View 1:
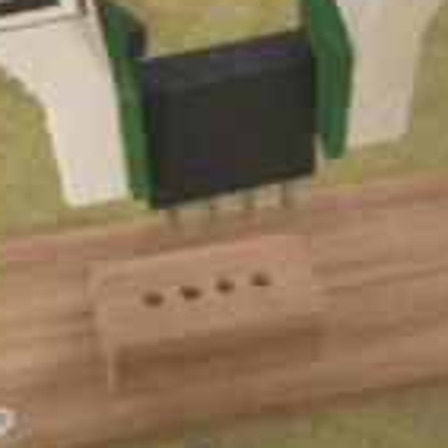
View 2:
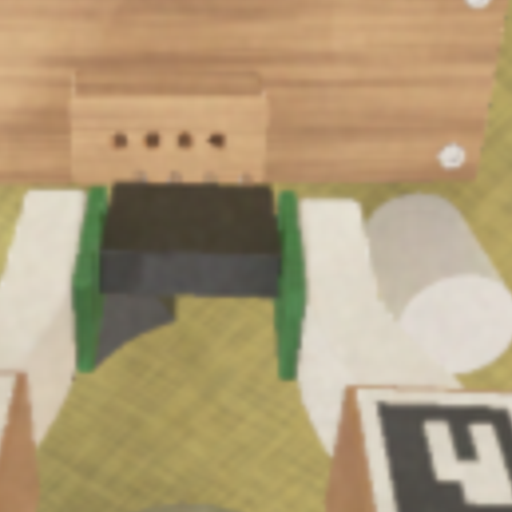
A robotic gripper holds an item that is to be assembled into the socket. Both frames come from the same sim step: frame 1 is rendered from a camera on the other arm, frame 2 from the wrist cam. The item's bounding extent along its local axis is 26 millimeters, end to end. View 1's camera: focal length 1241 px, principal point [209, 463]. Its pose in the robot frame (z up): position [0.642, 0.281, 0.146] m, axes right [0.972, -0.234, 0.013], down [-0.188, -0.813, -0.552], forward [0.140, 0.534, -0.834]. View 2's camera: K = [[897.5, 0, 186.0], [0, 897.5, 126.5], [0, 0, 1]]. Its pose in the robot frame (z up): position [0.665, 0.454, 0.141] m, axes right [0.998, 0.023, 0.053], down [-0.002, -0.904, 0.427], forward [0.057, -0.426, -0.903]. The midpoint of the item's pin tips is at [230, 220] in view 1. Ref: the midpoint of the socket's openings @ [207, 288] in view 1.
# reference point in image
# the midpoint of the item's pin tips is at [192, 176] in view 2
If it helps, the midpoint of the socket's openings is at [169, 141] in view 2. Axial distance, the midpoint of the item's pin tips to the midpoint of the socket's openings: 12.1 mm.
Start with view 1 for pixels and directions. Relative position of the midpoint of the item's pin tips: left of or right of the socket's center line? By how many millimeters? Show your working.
Leading end at [230, 220], socket at [207, 288]
Gap along the axis ≈ 12.1 mm
Pushed straight in, it lands at [228, 283]
Its miss has a component of 20.0 px right
Scale that way ≈ 7.2 px/mm
Offset = 20.0 / 7.2 = 2.8 mm
Final answer: Right, 2.8 mm

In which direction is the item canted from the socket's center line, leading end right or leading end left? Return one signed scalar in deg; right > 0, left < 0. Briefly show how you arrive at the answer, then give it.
Leading end at [230, 220]
20 mm back along its center line: [222, 98]
If it were straight, that would be at [235, 99]
The difference has a component of 12.9 px left
At about 8.51 px/mm, that's 12.9 / 8.51 = 1.5 mm
Its tail end leans asin(1.5 / 20) = 4° that way, so its leading end points right
Final answer: 4

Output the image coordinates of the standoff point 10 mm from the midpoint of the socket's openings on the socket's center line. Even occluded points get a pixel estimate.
[208, 237]

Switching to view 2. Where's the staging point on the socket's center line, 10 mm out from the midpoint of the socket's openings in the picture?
[171, 171]

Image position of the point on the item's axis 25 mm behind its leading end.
[190, 273]

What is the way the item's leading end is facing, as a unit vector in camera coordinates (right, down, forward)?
[0.02, -0.41, 0.91]

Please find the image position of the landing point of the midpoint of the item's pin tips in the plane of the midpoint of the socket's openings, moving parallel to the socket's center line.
[188, 139]

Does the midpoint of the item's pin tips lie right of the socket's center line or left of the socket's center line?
Right

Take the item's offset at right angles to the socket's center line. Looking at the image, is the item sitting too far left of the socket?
No
